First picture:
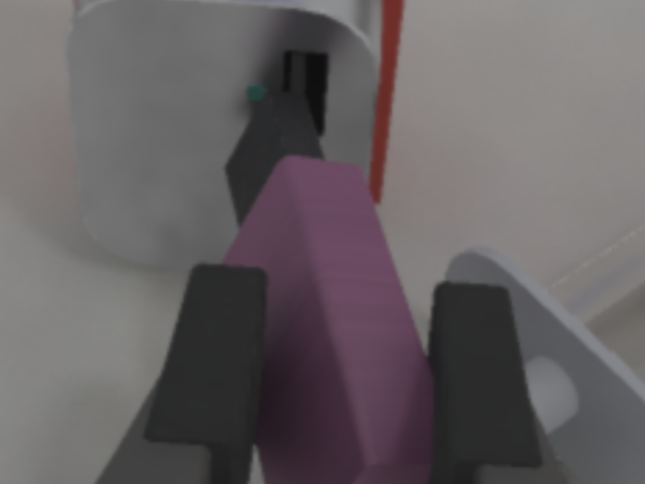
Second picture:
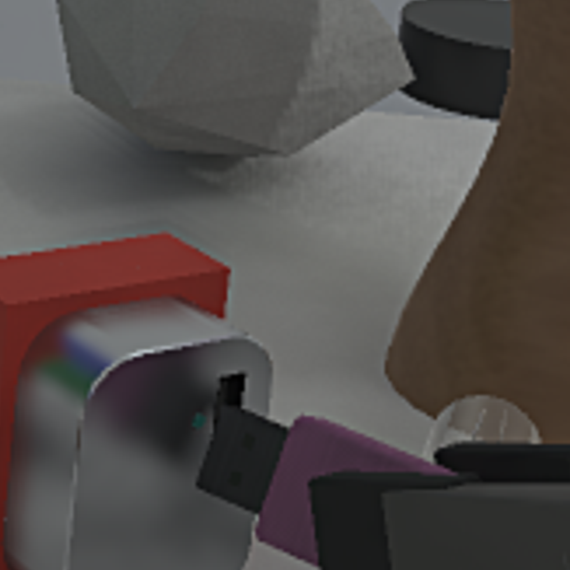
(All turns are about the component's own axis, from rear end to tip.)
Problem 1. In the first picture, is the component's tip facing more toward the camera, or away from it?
Away
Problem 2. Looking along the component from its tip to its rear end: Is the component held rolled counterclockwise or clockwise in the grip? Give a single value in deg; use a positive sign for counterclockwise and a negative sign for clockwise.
+22
